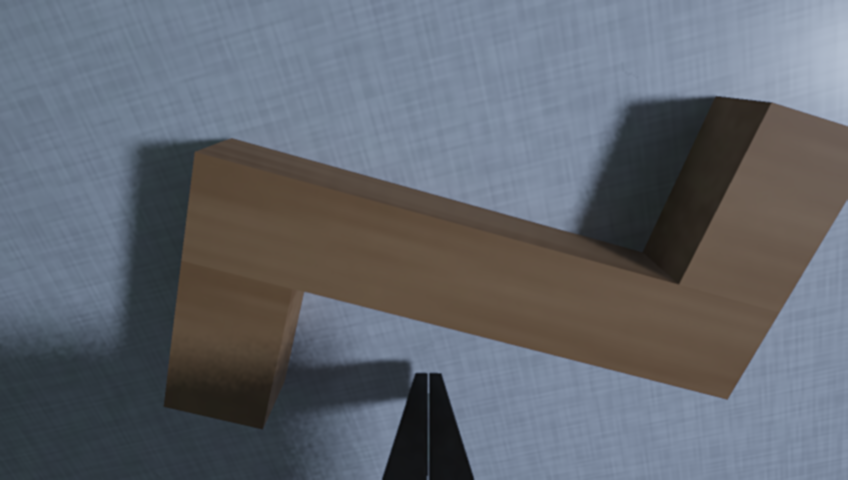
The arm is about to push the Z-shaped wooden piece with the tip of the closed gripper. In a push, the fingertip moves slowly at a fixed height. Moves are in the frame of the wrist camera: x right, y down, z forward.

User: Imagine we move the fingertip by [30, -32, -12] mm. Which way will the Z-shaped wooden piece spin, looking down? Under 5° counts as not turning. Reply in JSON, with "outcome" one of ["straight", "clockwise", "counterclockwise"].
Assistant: {"outcome": "counterclockwise"}
